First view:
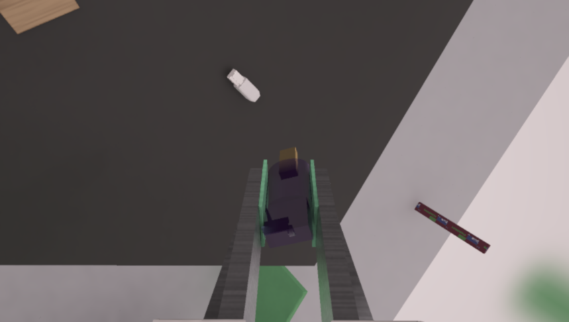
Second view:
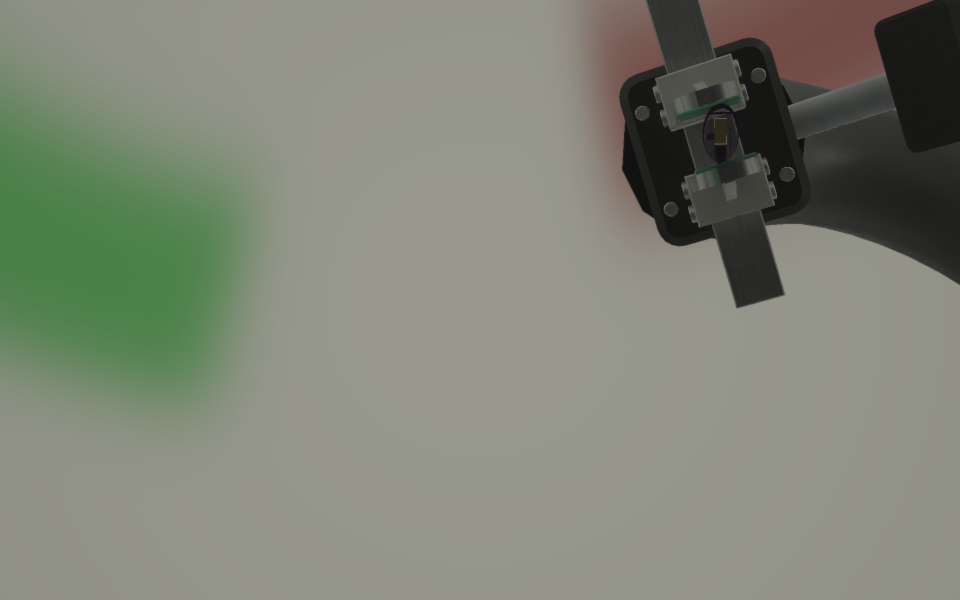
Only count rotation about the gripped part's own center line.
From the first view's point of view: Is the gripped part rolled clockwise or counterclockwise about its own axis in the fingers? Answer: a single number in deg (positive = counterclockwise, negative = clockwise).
17

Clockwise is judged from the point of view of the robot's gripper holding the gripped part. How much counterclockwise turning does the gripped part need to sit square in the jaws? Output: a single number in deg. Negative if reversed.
-17

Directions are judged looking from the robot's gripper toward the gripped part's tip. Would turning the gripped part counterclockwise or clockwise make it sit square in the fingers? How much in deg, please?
clockwise, 17 degrees
